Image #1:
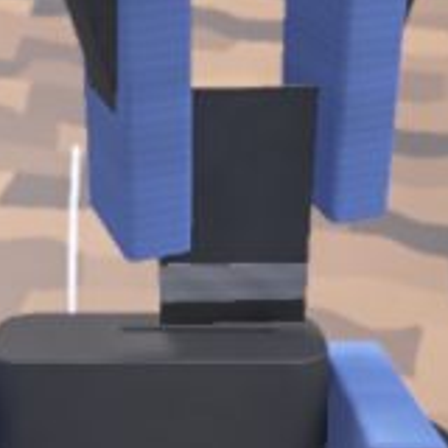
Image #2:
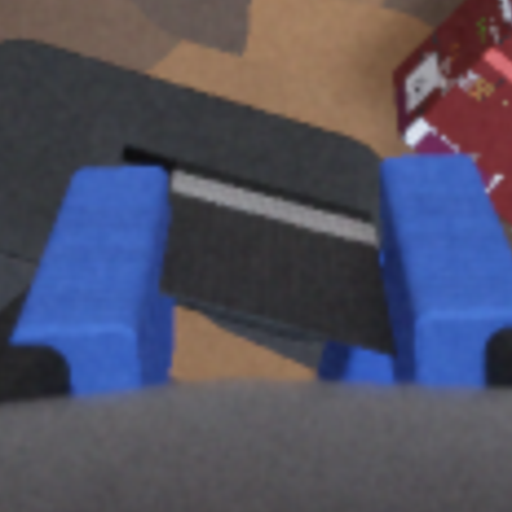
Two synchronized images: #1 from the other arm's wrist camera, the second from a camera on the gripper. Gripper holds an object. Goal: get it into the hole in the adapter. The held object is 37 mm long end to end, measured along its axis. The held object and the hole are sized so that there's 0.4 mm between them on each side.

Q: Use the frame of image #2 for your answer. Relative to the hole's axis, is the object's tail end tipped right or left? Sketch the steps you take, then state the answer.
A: Tip at (273, 189)
30 mm back along its center line: (275, 294)
If it were straight, that would be at (306, 205)
The difference has a component of 30.2 px left
At about 11.39 px/mm, that's 30.2 / 11.39 = 2.7 mm
Its tail end leans asin(2.7 / 30) = 5° that way, so its tip points right
So: Left

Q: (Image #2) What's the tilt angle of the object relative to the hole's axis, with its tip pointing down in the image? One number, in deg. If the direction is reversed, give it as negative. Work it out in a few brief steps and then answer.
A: Tip at (273, 189)
30 mm back along its center line: (275, 294)
If it were straight, that would be at (306, 205)
The difference has a component of 89.9 px down in the image
At about 11.55 px/mm, that's 89.9 / 11.55 = 7.8 mm
Its tail end leans asin(7.8 / 30) = 15° that way, so its tip points up in the image
So: -15

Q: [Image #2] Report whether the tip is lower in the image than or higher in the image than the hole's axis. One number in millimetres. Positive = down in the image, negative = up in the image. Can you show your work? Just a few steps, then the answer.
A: Tip at (273, 189), hole at (224, 183)
Gap along the axis ≈ 0.7 mm
Pushed straight in, it lands at (272, 188)
Its miss has a component of 5.6 px down in the image
Scale that way ≈ 9.54 px/mm
Offset = 5.6 / 9.54 = 0.6 mm
So: 0.6

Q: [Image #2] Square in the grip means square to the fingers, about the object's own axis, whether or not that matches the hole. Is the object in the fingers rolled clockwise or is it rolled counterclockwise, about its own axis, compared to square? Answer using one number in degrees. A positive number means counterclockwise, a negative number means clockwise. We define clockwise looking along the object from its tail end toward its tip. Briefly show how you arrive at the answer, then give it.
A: Across its tip, its midline runs from (178, 163) to (368, 215)
Square in the fingers, that would run from (174, 193) to (372, 185)
So it's rolled about 18° clockwise
So: -18
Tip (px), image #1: (232, 322)
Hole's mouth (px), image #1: (197, 329)
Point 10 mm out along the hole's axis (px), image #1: (197, 262)
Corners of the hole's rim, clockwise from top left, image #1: (121, 327), (273, 327), (274, 330), (121, 330)
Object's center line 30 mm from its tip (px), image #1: (236, 133)
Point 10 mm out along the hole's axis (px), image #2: (230, 187)
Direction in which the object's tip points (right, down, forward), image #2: [-0.01, -0.15, 0.99]
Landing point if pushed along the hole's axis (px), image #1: (232, 327)
